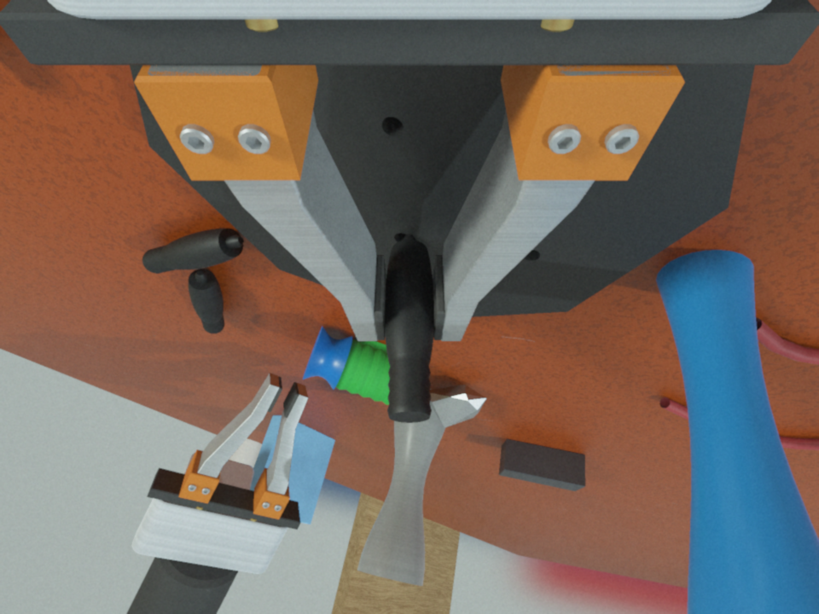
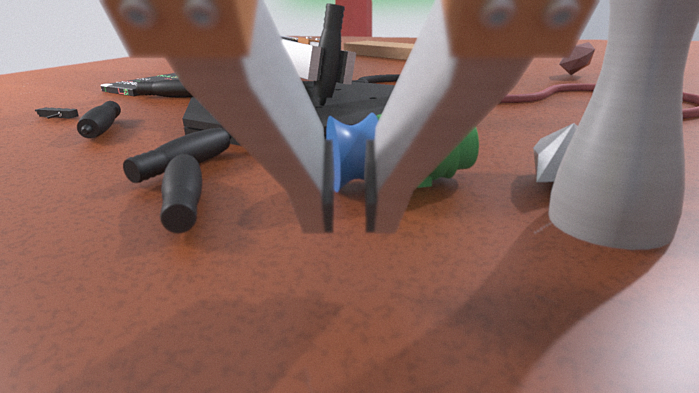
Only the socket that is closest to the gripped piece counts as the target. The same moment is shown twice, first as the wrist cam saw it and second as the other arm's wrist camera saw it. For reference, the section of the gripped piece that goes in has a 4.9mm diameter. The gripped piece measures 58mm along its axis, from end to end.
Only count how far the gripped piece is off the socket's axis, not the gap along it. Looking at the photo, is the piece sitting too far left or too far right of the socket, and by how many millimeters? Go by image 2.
Too far right, 1.2 mm

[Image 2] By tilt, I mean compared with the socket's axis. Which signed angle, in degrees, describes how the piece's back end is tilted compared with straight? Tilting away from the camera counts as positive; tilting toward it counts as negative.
+5°

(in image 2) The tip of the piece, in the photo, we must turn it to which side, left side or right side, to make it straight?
right

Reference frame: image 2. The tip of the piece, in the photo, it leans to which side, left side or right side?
left

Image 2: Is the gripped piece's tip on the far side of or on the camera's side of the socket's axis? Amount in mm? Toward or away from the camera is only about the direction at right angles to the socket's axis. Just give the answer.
far side, 2.8 mm

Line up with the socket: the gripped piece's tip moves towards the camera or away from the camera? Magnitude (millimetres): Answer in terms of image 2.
towards, 2.8 mm
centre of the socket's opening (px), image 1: (402, 238)
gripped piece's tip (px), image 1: (409, 236)
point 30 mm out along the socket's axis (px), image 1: (380, 316)
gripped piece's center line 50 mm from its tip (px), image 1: (409, 385)
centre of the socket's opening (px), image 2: (319, 107)
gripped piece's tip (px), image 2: (321, 105)
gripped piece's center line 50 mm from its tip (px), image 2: (333, 20)
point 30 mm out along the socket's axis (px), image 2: (317, 56)
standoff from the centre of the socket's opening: 0.4 mm
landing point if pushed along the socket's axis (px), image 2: (321, 106)
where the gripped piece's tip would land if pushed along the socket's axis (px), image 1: (409, 235)
